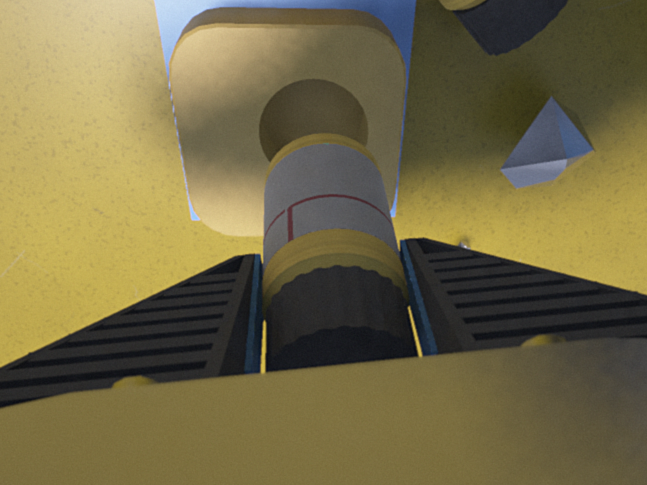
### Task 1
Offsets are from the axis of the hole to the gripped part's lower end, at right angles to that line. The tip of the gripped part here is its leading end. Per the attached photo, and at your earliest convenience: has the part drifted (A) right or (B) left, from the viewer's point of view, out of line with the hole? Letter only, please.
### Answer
A
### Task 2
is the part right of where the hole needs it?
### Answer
yes
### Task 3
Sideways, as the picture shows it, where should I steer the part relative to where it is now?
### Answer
Further left
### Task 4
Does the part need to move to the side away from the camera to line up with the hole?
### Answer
No
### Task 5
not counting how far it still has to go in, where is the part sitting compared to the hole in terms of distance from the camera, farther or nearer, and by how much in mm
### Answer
farther, 1.5 mm
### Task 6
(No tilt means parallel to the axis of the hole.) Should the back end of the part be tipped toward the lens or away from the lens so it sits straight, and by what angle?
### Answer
Toward the lens, 5.7°
